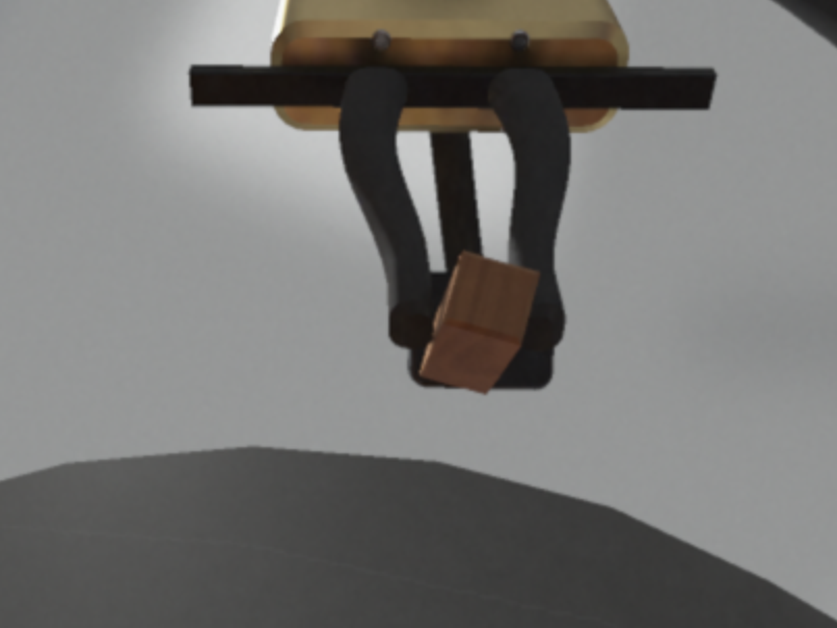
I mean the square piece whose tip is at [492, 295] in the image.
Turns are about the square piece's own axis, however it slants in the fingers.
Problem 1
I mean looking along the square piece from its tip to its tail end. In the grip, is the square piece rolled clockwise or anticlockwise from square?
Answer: Clockwise
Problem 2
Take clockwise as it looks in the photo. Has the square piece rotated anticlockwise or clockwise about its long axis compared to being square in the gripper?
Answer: Clockwise
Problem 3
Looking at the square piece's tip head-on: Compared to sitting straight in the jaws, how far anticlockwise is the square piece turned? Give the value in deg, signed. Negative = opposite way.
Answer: -14
